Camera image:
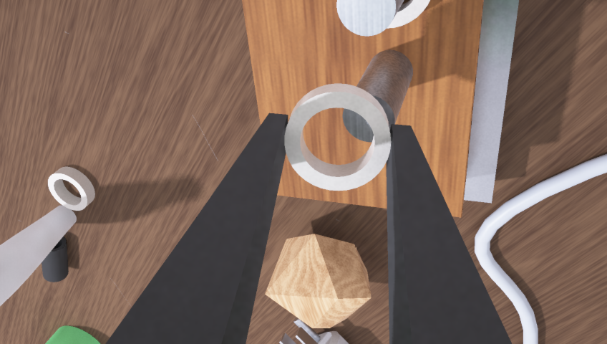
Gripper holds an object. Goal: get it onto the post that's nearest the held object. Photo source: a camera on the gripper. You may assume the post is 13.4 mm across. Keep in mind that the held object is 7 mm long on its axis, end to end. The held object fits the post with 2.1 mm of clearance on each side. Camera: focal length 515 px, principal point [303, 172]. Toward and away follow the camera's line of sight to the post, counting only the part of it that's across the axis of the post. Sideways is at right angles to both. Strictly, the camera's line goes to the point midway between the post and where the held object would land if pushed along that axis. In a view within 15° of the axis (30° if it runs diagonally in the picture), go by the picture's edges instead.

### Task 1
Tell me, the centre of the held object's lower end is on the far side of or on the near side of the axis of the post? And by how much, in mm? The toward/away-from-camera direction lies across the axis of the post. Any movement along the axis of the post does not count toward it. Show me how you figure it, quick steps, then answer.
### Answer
Leading end at [338, 132], post at [368, 119]
Gap along the axis ≈ 5.5 mm
Pushed straight on, it lands at [343, 122]
Its miss has a component of 14.1 px to the far side
Scale that way ≈ 3.4 px/mm
Offset = 14.1 / 3.4 = 4.1 mm
Answer: Far side, 4.1 mm

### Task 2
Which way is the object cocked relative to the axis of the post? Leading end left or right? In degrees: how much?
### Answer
Left, 9 degrees

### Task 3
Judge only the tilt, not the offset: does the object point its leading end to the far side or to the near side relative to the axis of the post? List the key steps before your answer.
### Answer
If it were straight, the object would be seen about 33° from end-on
It's seen about 21° from end-on
Its rear end leans 33 - 21 = 12° to the near side, so its leading end points to the far side
Answer: Far side

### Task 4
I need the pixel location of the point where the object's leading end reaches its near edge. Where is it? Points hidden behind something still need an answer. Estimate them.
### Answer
[358, 87]

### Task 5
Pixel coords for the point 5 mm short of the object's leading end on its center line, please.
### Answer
[337, 139]

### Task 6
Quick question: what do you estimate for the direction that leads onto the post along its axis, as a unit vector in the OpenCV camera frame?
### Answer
[0.31, -0.54, 0.78]

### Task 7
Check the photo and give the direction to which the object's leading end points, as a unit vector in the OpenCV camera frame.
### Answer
[0.09, -0.43, 0.90]

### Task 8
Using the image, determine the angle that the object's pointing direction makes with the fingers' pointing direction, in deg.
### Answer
12 degrees

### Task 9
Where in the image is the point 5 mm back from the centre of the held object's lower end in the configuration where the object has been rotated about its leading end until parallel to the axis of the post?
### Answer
[332, 142]
